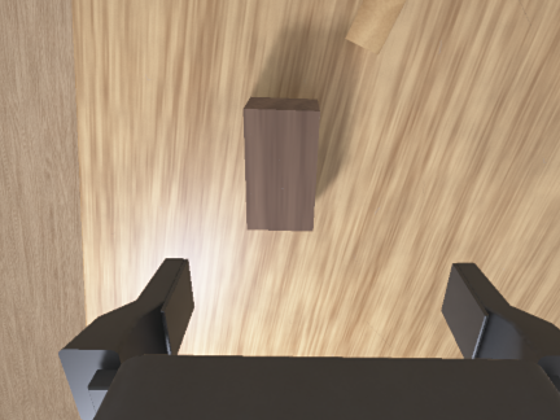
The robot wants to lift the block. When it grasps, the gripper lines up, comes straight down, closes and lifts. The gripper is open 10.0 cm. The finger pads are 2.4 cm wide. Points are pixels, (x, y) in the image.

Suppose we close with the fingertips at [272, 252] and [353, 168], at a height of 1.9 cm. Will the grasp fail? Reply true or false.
true
